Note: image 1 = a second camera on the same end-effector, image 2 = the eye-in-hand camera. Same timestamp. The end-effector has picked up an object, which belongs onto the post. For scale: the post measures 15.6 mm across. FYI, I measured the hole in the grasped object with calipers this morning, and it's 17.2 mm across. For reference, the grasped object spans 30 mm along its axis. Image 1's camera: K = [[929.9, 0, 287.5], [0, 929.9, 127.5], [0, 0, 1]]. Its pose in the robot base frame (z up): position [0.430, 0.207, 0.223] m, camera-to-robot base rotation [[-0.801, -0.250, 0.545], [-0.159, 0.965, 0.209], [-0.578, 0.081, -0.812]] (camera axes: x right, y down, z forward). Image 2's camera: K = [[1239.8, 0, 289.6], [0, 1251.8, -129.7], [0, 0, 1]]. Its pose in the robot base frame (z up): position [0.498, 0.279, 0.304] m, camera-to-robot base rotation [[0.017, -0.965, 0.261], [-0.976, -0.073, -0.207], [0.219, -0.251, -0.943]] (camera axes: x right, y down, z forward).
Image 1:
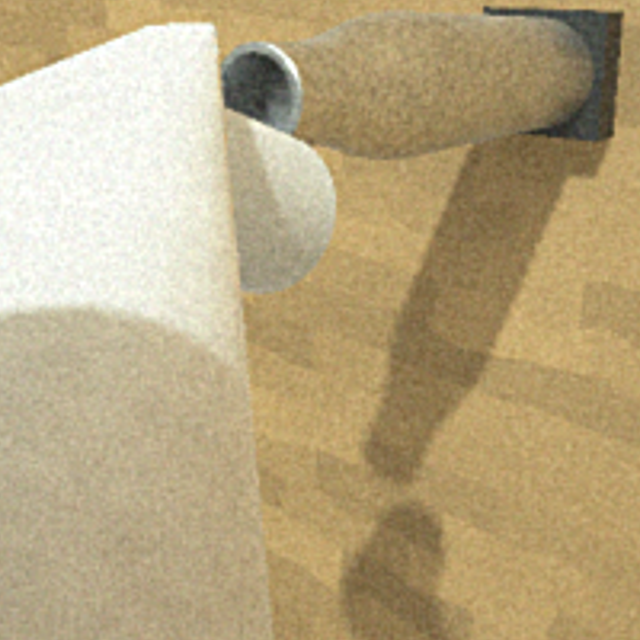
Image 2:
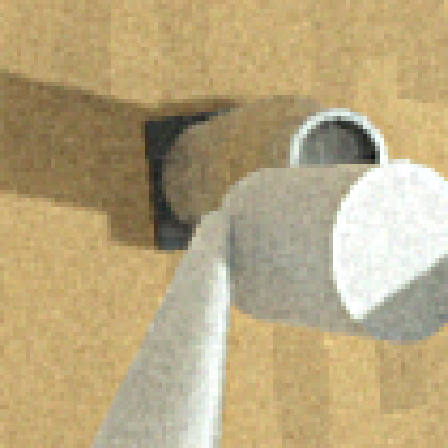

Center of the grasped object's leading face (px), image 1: [266, 212]
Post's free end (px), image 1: [254, 98]
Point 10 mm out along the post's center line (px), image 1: [207, 102]
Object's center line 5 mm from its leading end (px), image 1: [244, 206]
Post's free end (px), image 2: [339, 161]
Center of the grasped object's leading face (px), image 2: [274, 243]
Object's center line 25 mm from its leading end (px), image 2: [379, 249]
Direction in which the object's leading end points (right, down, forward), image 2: [-0.52, 0.22, 0.83]
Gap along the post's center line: 9 mm
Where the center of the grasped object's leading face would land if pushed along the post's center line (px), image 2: [261, 241]
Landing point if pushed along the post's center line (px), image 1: [308, 202]
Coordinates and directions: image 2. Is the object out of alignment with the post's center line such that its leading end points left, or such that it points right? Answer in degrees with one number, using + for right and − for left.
-18
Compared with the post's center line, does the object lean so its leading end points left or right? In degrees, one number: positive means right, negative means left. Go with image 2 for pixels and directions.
-18
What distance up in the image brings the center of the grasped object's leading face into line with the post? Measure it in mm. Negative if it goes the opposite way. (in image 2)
11
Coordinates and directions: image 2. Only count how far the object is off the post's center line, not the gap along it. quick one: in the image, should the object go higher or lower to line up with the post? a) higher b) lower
a
